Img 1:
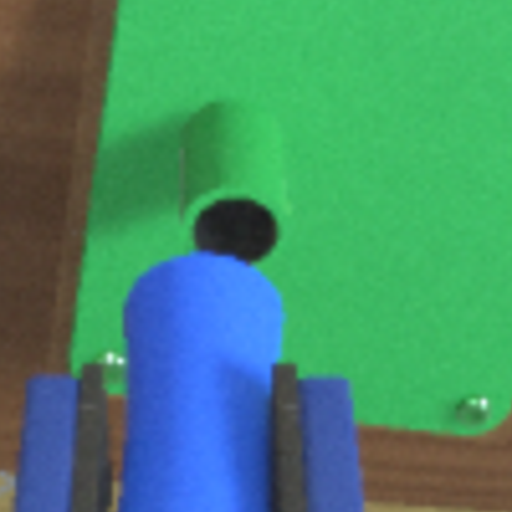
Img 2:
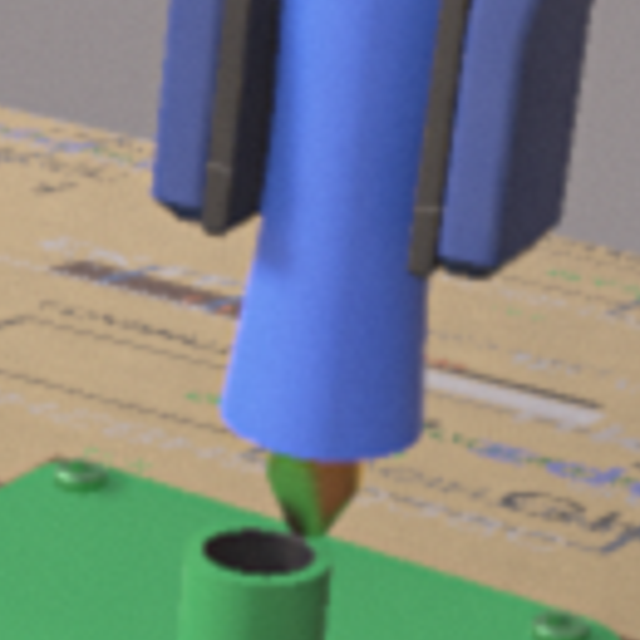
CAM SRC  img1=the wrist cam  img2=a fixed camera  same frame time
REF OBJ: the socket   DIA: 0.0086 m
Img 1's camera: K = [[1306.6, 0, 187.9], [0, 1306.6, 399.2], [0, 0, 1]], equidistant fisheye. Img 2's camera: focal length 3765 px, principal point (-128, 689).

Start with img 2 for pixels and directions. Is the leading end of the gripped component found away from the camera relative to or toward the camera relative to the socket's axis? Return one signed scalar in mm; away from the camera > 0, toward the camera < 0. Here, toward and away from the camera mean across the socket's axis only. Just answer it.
1.0
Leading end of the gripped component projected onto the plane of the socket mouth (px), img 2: (305, 550)
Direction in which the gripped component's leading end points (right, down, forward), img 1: [0.04, -0.68, 0.73]
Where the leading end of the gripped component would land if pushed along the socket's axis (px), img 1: (205, 250)
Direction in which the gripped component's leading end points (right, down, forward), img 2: [-0.06, 0.88, 0.47]
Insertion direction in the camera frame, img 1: [0.00, -0.67, 0.74]
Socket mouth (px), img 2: (258, 552)
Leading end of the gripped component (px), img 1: (205, 259)
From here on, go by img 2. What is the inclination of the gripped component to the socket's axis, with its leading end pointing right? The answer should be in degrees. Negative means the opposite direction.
-2
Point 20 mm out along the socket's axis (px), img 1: (241, 358)
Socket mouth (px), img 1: (235, 232)
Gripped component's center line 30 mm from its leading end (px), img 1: (195, 469)
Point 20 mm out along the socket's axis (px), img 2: (277, 312)
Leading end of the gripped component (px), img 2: (307, 530)
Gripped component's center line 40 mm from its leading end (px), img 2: (371, 34)
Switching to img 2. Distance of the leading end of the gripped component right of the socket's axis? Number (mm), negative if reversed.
3.6
